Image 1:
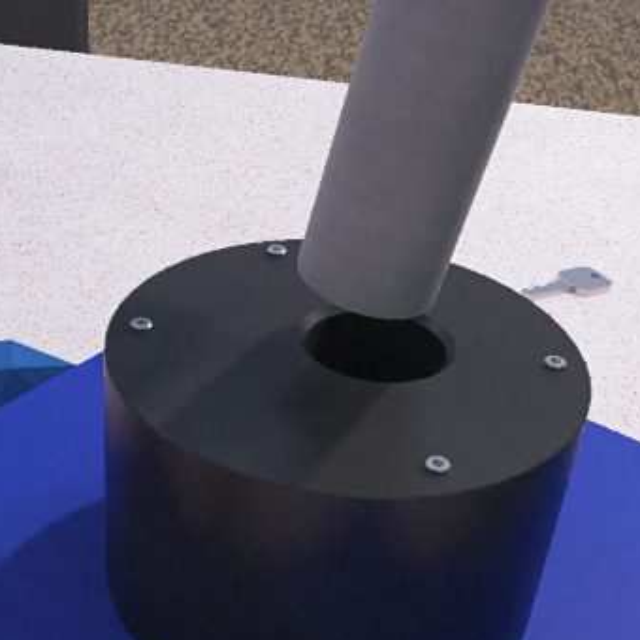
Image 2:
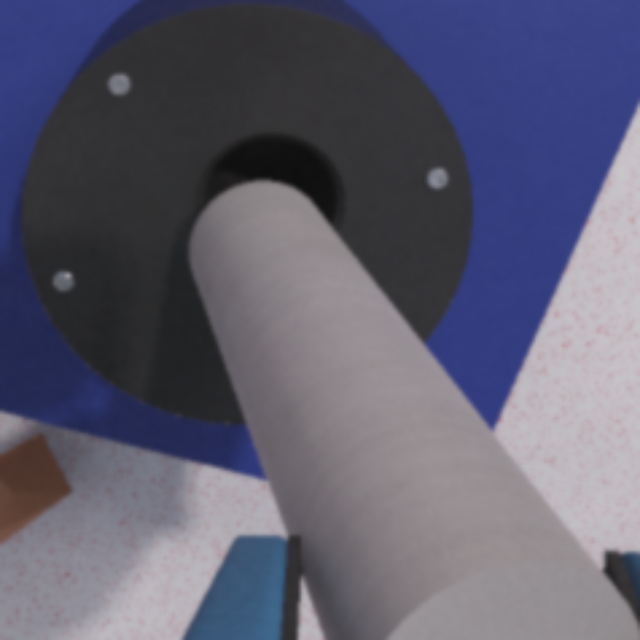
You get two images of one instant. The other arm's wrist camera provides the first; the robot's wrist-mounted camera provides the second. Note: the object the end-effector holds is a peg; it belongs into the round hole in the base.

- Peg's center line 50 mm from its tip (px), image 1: (443, 51)
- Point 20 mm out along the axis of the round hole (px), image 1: (389, 259)
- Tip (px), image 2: (258, 248)
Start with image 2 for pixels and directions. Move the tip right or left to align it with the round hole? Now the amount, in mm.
Right, 4.0 mm
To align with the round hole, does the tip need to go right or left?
Right
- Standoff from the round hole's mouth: 16.4 mm
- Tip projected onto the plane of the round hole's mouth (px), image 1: (357, 343)
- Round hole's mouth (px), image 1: (376, 339)
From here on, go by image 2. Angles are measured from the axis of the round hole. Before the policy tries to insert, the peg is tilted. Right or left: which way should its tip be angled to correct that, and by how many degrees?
Right, 10 degrees
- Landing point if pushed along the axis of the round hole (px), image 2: (255, 220)
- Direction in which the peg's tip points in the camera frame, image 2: [-0.17, -0.27, 0.95]
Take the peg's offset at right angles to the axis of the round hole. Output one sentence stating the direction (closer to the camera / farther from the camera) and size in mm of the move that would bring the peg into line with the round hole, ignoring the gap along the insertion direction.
Move it 3.3 mm closer to the camera.
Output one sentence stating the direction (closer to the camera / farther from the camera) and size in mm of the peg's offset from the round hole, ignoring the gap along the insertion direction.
The peg is 3.3 mm farther from the camera.
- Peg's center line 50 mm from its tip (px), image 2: (321, 361)
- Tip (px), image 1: (366, 278)
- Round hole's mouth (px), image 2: (270, 204)
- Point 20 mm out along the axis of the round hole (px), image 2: (275, 238)
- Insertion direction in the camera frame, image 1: [-0.05, 0.80, 0.59]
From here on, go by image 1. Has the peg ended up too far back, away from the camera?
No
